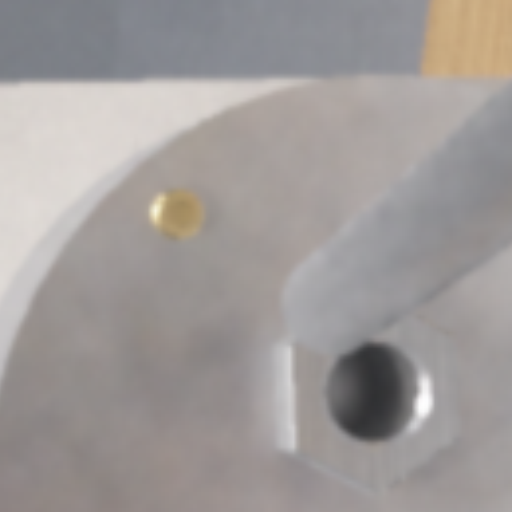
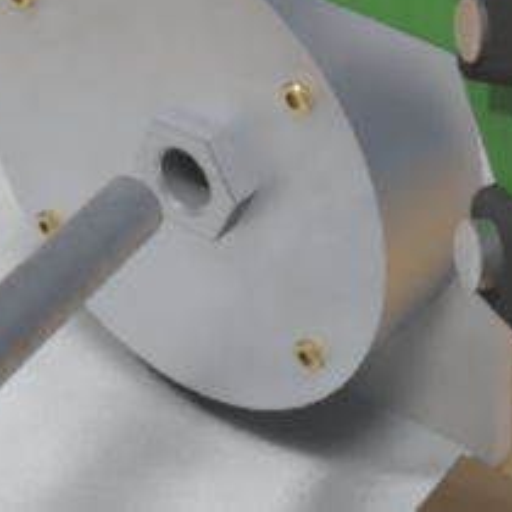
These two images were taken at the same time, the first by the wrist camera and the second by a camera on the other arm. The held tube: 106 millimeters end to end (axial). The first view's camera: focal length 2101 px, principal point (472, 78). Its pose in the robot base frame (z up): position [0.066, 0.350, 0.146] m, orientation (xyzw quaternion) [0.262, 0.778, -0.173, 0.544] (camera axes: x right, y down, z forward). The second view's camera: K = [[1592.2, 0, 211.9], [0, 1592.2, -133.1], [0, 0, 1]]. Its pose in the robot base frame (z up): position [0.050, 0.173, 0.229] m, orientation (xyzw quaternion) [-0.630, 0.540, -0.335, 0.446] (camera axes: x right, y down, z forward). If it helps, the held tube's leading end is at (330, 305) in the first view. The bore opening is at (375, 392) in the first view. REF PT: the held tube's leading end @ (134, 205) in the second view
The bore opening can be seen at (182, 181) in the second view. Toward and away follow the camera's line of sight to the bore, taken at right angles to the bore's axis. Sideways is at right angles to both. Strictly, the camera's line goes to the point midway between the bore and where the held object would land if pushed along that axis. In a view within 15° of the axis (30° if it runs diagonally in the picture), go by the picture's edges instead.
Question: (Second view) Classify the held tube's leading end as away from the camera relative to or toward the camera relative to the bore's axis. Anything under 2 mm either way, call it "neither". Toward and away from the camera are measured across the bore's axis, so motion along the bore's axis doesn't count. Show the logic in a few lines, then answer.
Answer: The second view: leading end at (134, 205), bore at (182, 181)
The first view: leading end at (330, 305), bore at (375, 392)
Let g be the gap along the axis, d the offset away from the second view's camera, and s the offset downward in the second view
s ≈ -1.3 mm
In the second view it looks 8.7 mm out along the axis: 0.8 g + 0.6 d = 8.7
In the first view it looks -9.2 mm across the axis (down is positive): 0.64 d - 0.77 s = -9.2
Solving: g = 22.8 mm, d = -15.9 mm
=> Toward
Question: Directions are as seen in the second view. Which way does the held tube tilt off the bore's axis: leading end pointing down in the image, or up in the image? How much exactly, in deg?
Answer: Up, 7°
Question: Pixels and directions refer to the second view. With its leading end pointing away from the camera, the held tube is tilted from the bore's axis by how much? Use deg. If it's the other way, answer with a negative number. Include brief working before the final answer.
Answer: If it were straight, the held tube would be seen about 55° from end-on
It's seen about 48° from end-on
Its rear end leans 55 - 48 = 7° toward the camera, so its leading end points away from the camera
=> 7
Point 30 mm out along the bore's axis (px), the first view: (458, 397)
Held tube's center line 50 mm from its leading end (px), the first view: (477, 192)
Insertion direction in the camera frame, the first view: [-0.34, 0.12, 0.93]
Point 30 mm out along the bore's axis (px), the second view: (63, 263)
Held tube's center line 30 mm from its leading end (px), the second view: (24, 310)
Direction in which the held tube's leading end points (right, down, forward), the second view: [0.50, -0.35, 0.79]
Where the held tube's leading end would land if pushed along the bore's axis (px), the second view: (224, 144)
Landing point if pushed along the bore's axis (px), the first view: (278, 308)
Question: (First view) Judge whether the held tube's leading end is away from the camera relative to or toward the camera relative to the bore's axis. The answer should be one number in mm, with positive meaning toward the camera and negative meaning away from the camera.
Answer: 12.5
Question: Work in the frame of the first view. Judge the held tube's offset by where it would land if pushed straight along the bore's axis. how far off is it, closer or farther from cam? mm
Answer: closer, 12.5 mm
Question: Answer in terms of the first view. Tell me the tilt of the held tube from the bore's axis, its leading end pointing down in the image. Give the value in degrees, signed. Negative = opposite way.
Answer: 11
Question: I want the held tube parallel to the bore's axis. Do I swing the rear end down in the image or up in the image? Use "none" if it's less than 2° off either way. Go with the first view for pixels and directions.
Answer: Down
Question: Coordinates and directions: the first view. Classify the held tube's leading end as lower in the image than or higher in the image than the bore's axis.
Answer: Higher
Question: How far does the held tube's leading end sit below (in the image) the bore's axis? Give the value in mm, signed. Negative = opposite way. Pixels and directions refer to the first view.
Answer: -10.0
